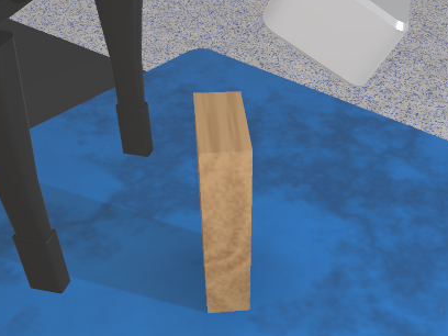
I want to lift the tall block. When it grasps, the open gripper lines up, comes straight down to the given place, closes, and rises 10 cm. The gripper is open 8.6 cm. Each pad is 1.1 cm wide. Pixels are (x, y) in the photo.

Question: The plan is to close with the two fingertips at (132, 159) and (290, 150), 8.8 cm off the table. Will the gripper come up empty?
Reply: No.
